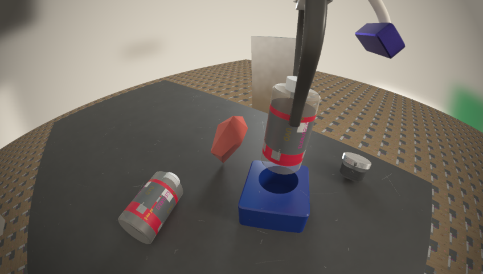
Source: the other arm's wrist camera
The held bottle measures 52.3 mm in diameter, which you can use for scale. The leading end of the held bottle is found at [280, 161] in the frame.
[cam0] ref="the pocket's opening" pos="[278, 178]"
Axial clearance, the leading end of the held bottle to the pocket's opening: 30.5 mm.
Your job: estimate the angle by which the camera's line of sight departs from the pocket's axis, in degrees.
47°

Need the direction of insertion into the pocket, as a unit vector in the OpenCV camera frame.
[0.03, 0.85, 0.52]

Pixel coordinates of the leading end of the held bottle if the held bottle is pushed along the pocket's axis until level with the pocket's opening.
[278, 178]

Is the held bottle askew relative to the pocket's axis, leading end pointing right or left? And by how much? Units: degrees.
Left, 7°
